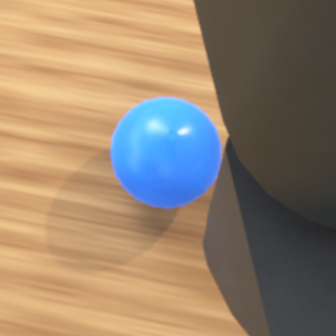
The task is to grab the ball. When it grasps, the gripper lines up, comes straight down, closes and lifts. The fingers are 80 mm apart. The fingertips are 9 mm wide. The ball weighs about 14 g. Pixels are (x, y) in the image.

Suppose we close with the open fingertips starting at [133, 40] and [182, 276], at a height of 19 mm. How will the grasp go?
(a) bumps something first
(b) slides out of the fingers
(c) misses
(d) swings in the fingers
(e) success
e
